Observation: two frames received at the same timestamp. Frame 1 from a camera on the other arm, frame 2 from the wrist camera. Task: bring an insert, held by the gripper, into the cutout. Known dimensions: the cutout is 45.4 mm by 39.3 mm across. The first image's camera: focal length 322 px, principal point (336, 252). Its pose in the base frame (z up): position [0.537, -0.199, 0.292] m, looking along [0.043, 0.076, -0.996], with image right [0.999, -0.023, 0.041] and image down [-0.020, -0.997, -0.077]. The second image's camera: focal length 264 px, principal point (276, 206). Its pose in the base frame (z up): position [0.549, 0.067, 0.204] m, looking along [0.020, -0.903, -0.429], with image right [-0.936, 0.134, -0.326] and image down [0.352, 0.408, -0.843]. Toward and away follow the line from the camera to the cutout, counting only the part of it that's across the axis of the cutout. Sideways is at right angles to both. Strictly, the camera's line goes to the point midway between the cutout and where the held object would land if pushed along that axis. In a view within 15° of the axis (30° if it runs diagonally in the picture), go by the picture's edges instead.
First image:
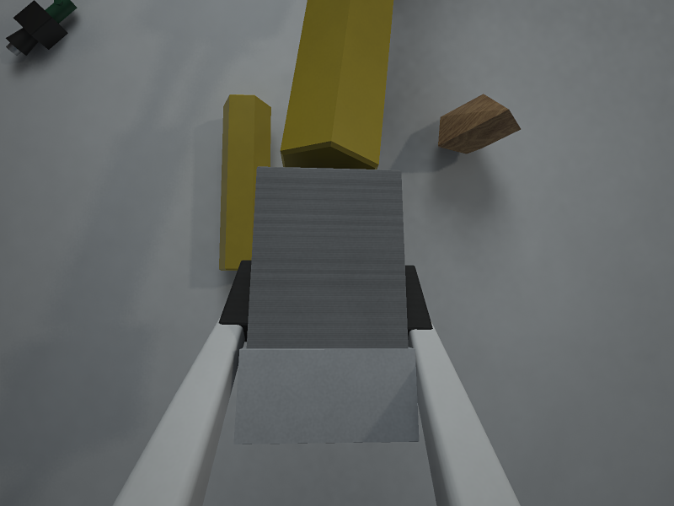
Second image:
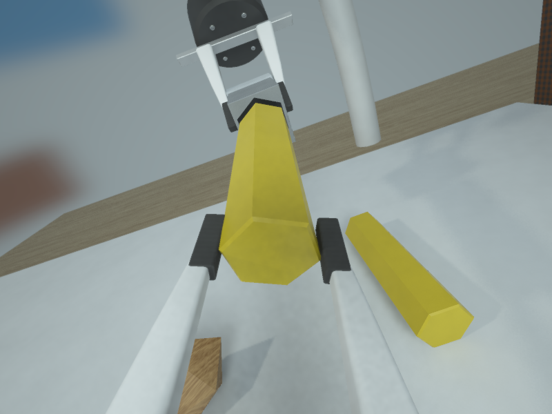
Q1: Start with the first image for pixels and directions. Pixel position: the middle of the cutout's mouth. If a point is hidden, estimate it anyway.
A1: (328, 197)
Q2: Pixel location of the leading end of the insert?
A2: (328, 174)
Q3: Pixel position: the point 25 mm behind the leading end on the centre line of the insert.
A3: (335, 119)
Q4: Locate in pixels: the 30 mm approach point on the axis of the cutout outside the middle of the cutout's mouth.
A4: (328, 127)
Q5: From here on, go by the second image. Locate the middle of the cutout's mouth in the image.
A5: (263, 124)
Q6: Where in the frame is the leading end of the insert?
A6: (264, 126)
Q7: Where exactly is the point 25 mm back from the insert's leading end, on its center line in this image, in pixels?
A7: (265, 138)
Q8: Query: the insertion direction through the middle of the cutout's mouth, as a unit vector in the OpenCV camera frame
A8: [-0.14, -0.52, 0.84]
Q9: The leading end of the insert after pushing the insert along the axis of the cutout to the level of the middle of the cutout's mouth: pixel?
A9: (263, 123)
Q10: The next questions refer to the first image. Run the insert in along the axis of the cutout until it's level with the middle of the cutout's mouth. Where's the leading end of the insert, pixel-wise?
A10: (327, 197)
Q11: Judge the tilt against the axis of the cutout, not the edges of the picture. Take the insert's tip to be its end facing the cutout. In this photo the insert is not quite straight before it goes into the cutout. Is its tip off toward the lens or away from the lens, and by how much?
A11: Toward the lens, 3°
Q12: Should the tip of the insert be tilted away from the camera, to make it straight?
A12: Yes
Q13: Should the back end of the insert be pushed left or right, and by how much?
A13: Left, 6°
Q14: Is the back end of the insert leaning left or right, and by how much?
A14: Right, 6°
